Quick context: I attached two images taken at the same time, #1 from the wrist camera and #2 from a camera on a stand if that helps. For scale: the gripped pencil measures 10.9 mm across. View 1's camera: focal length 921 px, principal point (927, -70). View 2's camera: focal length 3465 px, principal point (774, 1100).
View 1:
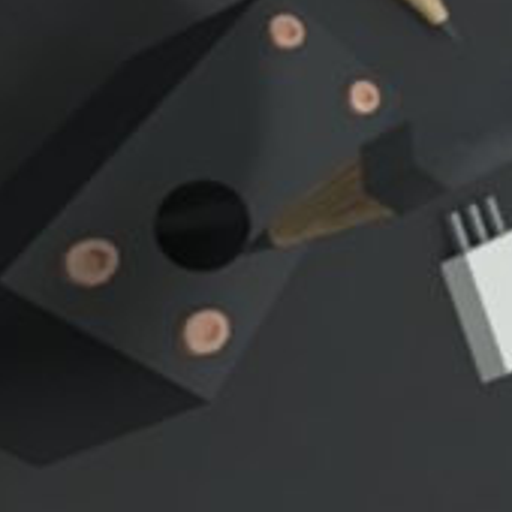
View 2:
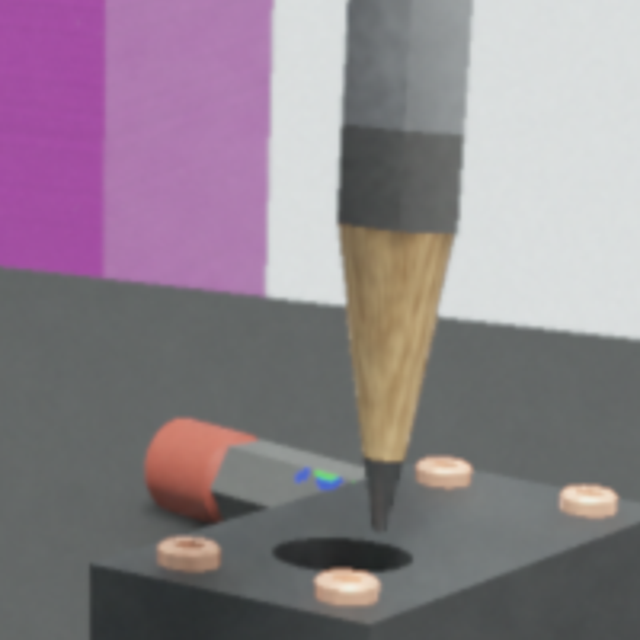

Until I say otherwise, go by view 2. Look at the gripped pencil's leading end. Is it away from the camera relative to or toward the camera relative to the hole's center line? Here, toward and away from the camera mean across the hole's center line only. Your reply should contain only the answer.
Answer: toward
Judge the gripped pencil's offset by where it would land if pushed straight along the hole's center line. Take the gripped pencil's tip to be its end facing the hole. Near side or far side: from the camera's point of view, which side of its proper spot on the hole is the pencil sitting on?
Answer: Near side
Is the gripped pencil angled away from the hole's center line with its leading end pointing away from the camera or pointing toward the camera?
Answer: toward
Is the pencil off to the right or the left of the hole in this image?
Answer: The right
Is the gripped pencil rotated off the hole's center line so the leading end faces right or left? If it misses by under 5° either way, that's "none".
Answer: none
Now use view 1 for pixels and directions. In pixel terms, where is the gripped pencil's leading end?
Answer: (244, 251)
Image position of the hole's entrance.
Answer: (204, 225)
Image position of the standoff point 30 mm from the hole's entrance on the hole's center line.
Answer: (391, 141)
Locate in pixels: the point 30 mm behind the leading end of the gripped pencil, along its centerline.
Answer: (437, 150)
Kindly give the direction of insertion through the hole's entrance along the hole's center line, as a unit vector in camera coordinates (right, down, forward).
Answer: [-0.89, 0.39, 0.22]
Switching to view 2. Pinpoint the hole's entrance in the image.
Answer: (342, 555)
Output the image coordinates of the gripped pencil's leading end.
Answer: (379, 531)
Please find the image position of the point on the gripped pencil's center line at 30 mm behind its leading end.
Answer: (401, 143)
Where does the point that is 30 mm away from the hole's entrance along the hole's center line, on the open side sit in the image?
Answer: (355, 177)
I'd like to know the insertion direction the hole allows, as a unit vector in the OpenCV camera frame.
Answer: [-0.08, 0.92, 0.39]
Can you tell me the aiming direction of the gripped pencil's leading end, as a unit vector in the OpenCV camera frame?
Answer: [-0.09, 0.95, 0.31]
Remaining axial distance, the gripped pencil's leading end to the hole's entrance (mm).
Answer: 3 mm
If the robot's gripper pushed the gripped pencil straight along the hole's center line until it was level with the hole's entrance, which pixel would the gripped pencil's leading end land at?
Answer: (377, 570)
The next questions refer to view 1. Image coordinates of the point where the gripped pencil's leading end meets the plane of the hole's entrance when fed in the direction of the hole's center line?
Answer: (225, 259)
